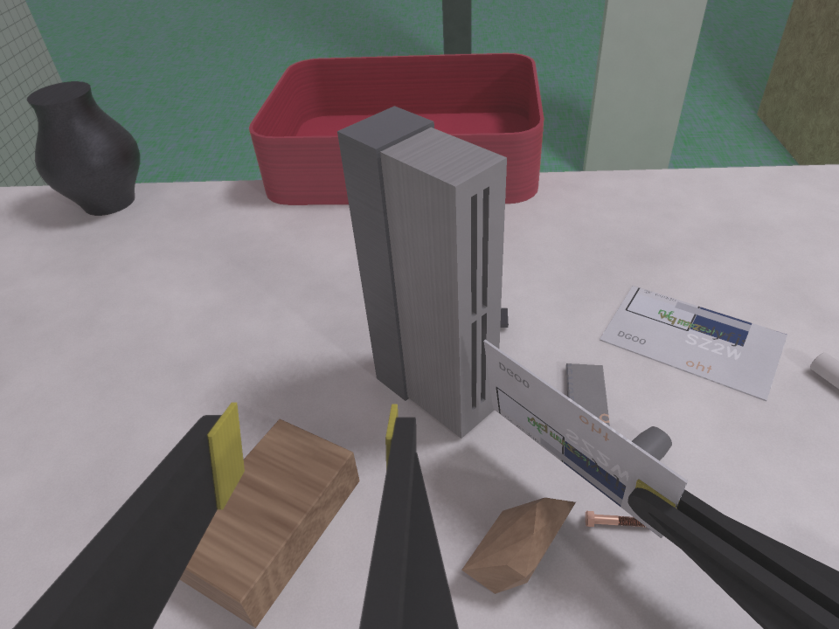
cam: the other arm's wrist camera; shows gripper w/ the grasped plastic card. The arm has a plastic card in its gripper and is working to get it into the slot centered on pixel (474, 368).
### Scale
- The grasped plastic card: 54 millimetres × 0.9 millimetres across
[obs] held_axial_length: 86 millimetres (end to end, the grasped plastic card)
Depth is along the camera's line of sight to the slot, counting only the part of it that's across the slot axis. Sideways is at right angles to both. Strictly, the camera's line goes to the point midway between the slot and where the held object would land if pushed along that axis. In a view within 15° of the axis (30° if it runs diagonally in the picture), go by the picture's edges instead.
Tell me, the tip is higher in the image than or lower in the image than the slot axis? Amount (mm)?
Higher, 0.8 mm
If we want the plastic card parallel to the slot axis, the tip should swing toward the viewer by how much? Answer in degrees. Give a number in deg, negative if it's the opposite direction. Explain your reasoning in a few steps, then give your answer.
If it were straight, the plastic card would be seen about 64° from end-on
It's seen about 67° from end-on
Its tail end leans 67 - 64 = 3° away from the viewer, so its tip points toward the viewer
Final answer: -3
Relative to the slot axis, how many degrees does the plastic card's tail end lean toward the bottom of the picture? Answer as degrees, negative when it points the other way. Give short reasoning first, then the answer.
Tip at (489, 376)
50 mm back along its center line: (587, 449)
If it were straight, that would be at (589, 444)
The difference has a component of 5.2 px toward the bottom of the picture
At about 2.65 px/mm, that's 5.2 / 2.65 = 2.0 mm
Its tail end leans asin(2.0 / 50) = 2° that way, so its tip points toward the top of the picture
Final answer: 2
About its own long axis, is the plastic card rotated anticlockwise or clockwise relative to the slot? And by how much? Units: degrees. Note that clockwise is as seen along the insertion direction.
Anticlockwise, 11°
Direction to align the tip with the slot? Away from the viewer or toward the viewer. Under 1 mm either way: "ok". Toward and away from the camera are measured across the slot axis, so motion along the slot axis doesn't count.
Away
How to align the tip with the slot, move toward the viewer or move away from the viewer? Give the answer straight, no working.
Away
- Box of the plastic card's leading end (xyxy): [483, 341, 493, 407]
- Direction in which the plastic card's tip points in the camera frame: [-0.69, -0.50, 0.53]
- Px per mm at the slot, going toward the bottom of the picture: 2.3
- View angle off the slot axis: 63°
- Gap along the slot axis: 10.9 mm
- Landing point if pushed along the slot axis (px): (470, 363)
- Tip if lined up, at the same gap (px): (492, 381)
